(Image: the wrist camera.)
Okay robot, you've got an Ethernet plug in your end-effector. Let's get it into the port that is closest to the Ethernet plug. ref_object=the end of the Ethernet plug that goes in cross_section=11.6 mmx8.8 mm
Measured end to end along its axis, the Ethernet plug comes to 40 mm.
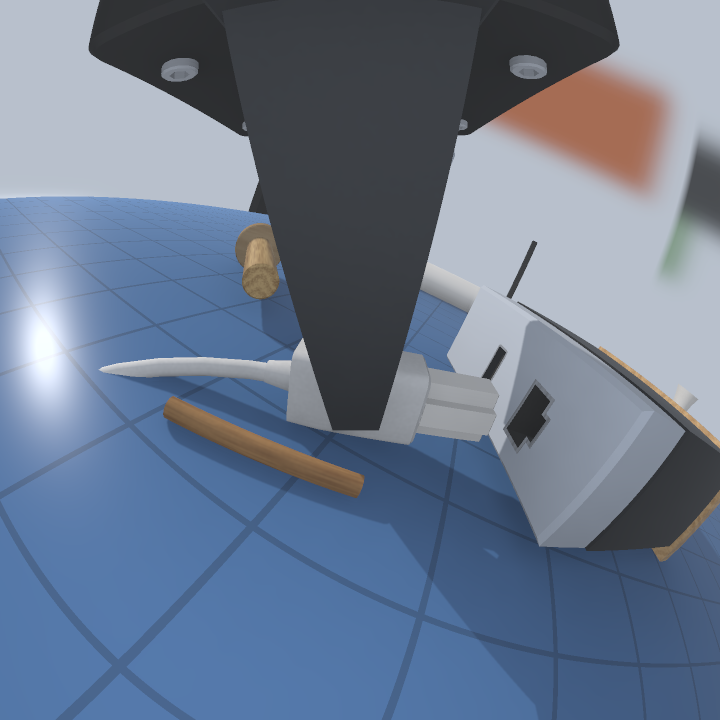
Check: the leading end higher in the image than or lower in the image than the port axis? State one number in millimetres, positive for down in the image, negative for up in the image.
+2

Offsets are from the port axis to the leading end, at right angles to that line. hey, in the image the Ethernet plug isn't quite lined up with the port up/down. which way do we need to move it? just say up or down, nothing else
up
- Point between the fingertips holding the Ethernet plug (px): [355, 400]

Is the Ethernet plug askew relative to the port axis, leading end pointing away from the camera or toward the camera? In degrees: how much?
7° toward

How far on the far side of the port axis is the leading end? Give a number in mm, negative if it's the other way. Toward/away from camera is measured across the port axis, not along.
+3

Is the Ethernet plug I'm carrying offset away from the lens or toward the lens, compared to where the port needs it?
It's offset away from the lens.
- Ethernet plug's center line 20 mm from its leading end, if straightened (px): [400, 380]
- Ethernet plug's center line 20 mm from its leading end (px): [393, 395]
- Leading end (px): [485, 410]

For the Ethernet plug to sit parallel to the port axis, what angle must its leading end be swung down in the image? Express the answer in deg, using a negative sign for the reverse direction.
+9
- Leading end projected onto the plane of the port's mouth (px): [516, 421]
